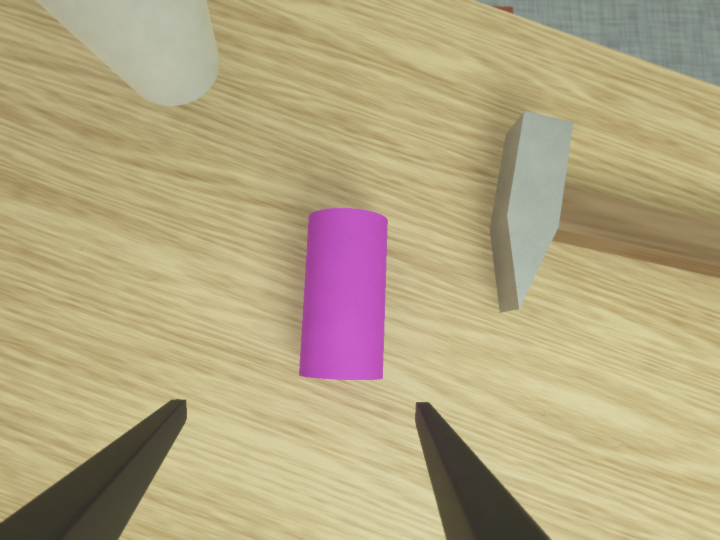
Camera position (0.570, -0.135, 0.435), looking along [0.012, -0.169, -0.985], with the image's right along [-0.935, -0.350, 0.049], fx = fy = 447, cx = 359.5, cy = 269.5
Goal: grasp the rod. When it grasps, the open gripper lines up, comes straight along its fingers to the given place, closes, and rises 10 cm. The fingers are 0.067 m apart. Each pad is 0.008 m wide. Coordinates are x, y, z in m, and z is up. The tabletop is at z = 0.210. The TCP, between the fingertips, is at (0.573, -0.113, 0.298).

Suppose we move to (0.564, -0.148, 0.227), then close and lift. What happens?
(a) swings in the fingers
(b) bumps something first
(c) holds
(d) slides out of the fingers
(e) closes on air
c

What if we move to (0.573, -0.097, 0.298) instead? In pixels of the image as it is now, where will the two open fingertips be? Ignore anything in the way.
(164, 462) and (397, 463)

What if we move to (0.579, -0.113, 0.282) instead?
(188, 396) and (392, 398)

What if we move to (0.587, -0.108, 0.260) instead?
(181, 395) and (360, 397)

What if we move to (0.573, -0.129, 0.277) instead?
(226, 354) and (420, 357)

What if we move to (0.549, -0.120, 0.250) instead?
(289, 396) and (455, 398)

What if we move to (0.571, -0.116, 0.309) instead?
(187, 406) and (435, 409)

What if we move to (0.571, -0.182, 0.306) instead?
(282, 192) and (502, 199)
